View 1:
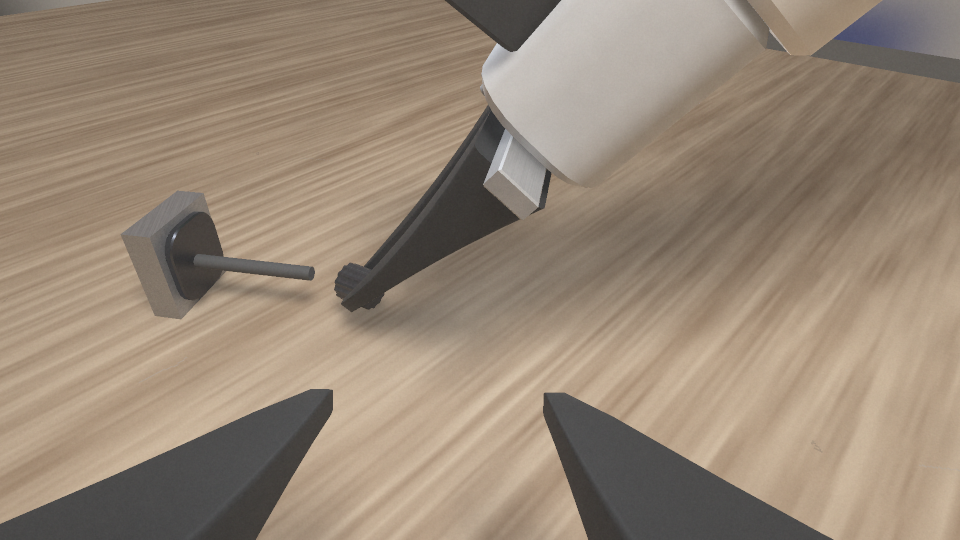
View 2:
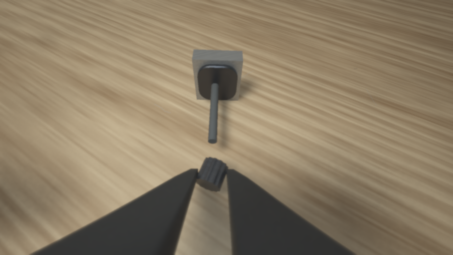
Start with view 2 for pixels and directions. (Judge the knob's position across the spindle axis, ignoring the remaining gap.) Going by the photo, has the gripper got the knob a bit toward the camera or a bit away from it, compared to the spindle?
A bit away from the camera, 3.4 mm.
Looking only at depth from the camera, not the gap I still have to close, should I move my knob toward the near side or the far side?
Toward the near side.
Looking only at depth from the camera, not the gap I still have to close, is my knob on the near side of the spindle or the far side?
It's on the far side.
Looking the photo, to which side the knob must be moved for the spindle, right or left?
Left
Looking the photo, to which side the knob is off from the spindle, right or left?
Right
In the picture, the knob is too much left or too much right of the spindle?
Too much right
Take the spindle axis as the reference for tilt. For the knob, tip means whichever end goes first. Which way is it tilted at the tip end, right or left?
right
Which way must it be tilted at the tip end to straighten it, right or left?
left
